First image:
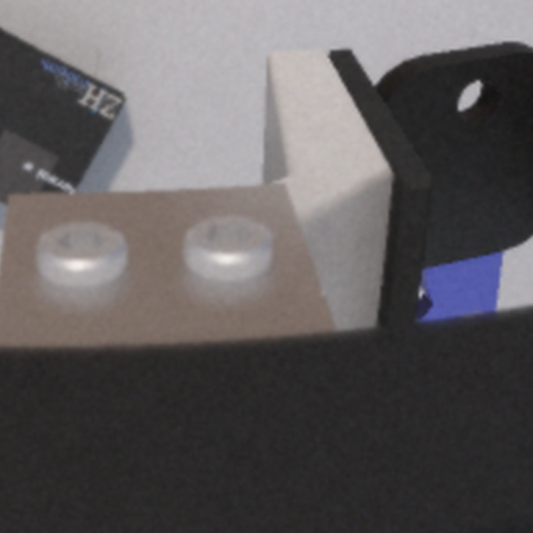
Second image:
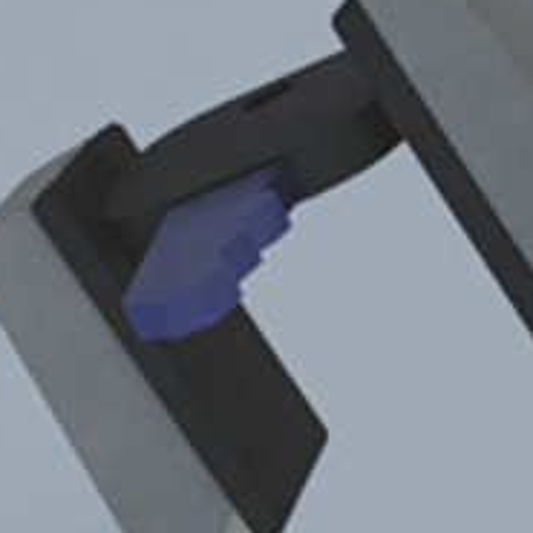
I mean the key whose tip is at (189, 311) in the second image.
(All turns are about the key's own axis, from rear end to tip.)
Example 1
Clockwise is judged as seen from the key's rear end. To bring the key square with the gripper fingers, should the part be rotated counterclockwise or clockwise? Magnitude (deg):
clockwise, 8 degrees
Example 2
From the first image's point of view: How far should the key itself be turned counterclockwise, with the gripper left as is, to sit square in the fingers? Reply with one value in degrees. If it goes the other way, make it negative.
-8
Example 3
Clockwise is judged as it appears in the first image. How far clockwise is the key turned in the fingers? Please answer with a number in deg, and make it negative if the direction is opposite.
-8
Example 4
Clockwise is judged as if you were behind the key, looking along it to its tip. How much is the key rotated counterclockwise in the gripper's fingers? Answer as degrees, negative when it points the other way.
8
